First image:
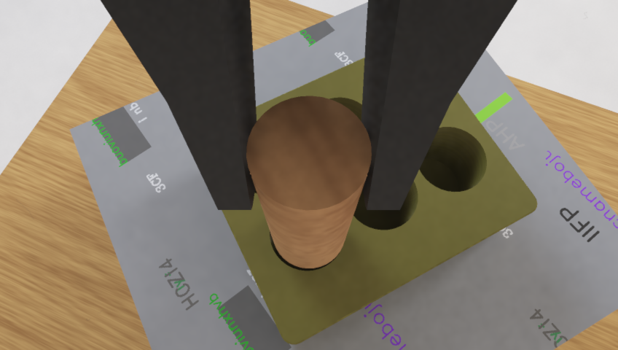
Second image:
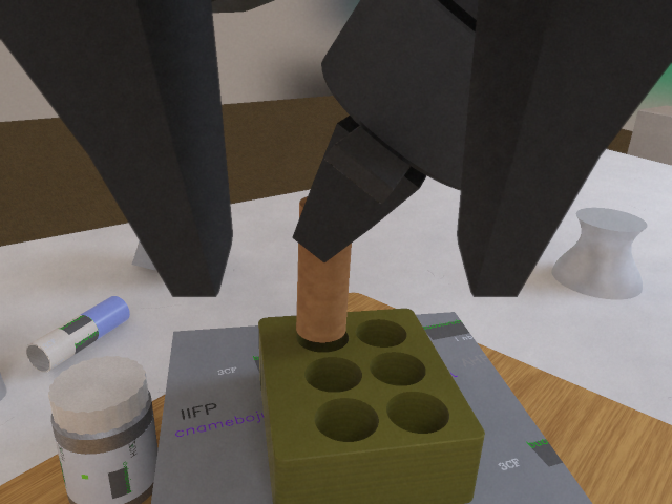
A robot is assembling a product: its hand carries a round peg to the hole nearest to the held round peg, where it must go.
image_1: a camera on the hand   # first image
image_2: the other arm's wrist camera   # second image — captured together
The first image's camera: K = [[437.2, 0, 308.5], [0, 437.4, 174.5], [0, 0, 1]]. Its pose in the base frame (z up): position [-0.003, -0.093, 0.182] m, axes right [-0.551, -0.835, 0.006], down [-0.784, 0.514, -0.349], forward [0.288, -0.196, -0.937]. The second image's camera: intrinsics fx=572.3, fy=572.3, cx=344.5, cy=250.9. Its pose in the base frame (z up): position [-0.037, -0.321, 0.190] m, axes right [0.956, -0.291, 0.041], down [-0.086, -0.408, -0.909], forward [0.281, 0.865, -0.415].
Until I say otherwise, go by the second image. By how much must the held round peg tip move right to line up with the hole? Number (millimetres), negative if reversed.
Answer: 1

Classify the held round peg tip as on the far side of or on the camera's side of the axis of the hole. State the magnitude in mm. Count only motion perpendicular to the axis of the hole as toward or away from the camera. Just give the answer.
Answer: 0 mm

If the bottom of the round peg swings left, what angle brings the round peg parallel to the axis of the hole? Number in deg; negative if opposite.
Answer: -1

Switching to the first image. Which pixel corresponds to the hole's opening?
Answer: (307, 232)

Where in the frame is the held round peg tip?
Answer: (309, 231)

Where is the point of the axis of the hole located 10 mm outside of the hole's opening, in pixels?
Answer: (307, 225)

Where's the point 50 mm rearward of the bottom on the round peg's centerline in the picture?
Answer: (309, 169)

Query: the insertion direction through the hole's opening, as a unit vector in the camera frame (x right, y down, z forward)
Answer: [-0.01, 0.35, 0.94]

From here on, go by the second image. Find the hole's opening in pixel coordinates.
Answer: (322, 337)

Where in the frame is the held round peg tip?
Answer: (321, 328)

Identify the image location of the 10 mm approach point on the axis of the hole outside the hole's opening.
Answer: (323, 318)

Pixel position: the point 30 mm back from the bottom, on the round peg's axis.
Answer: (323, 268)

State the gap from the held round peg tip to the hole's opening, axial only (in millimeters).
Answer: 5 mm

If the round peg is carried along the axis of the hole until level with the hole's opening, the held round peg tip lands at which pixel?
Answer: (320, 337)

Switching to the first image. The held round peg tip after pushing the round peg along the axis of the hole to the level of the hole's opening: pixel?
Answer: (308, 234)

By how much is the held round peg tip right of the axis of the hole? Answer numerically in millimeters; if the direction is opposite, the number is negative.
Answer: 1
